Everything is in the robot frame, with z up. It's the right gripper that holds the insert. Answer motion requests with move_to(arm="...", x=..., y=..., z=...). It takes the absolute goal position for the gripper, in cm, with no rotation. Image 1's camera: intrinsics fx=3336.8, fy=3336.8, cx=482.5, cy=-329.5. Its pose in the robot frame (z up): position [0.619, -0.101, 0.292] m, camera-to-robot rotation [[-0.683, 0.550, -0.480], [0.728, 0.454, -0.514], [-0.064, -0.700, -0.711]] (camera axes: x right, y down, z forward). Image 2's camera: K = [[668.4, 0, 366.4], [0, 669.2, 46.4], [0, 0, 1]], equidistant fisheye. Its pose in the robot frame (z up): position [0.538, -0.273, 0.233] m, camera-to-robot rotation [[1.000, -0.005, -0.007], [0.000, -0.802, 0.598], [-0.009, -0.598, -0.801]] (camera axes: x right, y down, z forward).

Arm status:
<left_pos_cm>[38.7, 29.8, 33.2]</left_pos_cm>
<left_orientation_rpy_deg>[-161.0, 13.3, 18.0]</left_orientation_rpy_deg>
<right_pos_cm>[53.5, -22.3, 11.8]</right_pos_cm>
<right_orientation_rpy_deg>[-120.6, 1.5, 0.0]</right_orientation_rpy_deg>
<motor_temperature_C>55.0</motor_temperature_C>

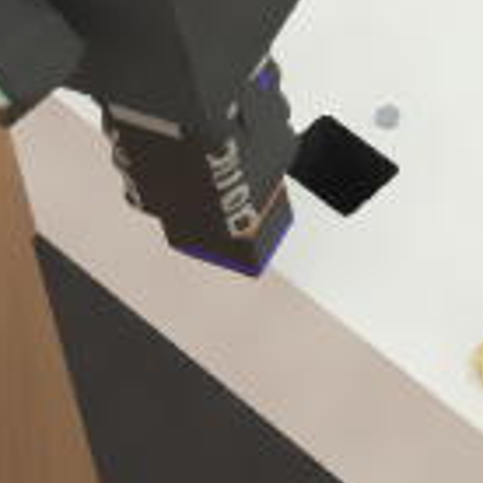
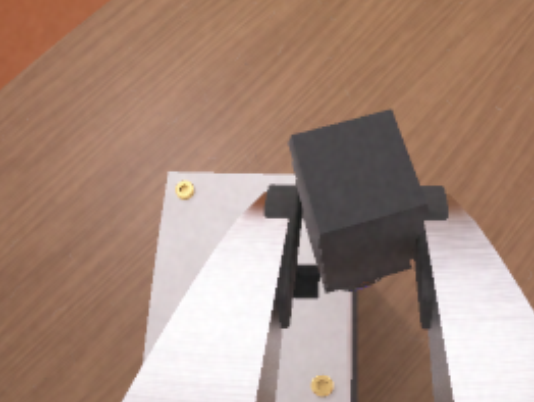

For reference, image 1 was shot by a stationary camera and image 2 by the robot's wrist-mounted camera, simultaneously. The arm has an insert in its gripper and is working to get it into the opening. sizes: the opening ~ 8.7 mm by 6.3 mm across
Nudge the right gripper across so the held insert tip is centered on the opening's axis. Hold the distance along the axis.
move_to(arm="right", x=52.3, y=-22.4, z=11.8)
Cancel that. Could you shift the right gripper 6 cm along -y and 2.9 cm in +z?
move_to(arm="right", x=53.5, y=-28.3, z=14.7)
